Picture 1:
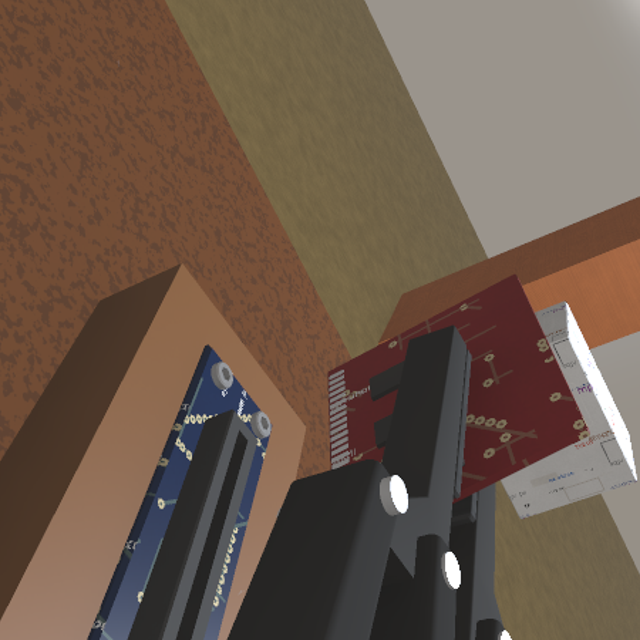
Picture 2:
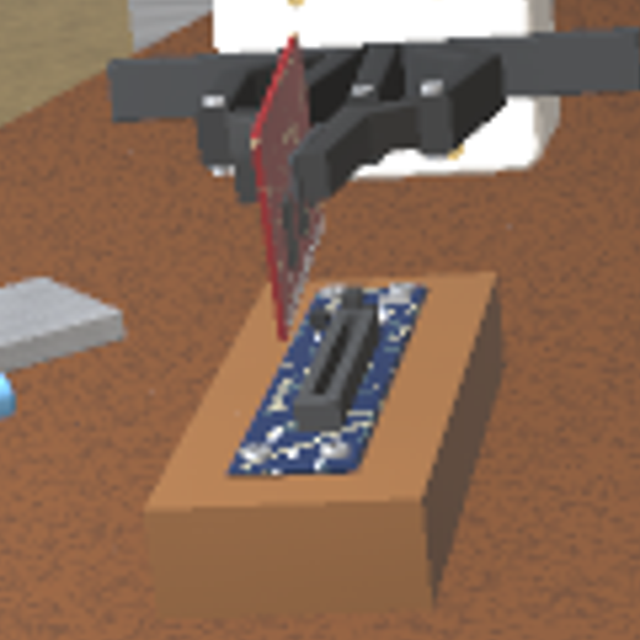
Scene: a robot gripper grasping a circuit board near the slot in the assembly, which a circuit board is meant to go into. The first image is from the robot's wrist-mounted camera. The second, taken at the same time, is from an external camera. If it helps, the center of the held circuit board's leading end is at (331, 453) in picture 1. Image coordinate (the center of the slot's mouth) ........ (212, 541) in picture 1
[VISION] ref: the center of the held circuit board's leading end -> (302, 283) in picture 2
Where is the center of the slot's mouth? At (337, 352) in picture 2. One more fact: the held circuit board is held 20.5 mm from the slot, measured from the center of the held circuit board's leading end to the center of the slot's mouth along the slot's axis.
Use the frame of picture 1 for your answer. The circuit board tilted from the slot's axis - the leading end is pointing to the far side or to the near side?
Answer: Near side

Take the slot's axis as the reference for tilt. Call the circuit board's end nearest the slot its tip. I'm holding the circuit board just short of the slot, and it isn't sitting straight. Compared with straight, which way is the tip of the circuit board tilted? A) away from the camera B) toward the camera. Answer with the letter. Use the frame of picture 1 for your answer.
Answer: B

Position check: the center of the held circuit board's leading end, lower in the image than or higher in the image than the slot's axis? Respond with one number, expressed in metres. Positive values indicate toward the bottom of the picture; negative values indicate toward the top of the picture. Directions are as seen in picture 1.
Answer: -0.0075

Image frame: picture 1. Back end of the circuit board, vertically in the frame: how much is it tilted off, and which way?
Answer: 7°, up

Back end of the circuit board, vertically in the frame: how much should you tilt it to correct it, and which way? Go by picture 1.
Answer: 7°, down

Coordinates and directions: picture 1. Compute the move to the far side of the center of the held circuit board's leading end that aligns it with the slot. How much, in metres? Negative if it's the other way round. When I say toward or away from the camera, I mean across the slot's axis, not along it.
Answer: -0.0132

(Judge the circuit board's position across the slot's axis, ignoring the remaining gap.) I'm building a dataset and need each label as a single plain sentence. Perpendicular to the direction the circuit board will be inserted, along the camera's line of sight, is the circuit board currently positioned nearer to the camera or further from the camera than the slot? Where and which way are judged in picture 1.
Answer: It is positioned further from the camera.
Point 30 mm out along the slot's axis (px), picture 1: (361, 489)
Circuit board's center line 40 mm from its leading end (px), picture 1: (522, 355)
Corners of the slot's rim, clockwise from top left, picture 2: (347, 313), (362, 312), (325, 394), (310, 395)
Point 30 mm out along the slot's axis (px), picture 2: (322, 217)
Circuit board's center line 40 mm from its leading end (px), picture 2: (278, 105)
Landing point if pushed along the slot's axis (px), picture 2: (312, 376)
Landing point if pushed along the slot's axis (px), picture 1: (239, 487)
